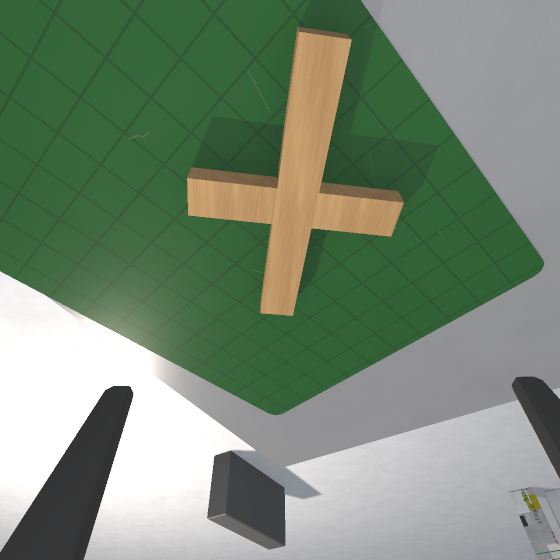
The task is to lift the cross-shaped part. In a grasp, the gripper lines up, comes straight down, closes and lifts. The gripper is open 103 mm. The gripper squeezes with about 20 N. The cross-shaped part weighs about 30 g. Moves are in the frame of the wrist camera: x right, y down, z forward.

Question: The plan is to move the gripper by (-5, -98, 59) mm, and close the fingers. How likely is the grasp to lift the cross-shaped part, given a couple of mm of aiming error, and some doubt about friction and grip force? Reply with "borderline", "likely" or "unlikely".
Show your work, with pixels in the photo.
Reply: Open fingertips: (173, 118) and (418, 111)
Their height above the table: 5 mm
Way in: clear.
The fingers overlap it by 6 mm from their tips.
Width at the pads: 19 mm
Once gripped, the pads press on it about 5° from head-on.
Weight: about 30 g
Center of mass: (294, 203), 42 mm horizontally from the middle of where it's gripped
The pads can hold that.
Answer: likely
